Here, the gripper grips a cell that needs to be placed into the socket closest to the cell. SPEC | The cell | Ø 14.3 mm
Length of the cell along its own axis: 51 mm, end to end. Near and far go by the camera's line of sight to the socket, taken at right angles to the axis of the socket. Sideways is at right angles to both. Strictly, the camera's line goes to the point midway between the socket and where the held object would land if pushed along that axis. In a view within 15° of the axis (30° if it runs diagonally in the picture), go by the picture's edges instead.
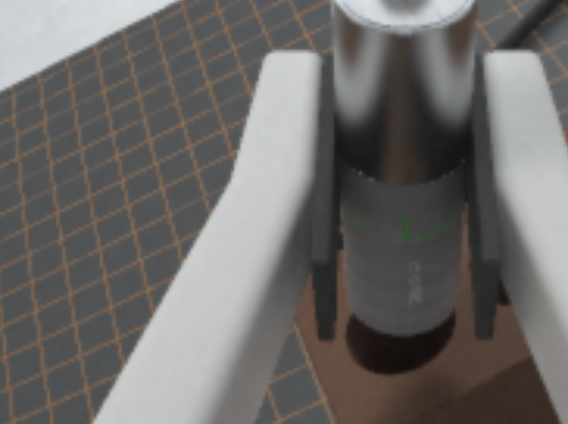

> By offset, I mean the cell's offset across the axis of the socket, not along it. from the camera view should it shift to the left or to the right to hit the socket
to the left
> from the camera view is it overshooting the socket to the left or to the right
to the right
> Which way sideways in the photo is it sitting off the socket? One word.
right
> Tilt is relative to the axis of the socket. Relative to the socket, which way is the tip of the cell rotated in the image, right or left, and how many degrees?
Left, 17 degrees
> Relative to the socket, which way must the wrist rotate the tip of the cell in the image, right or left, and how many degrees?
Right, 17 degrees
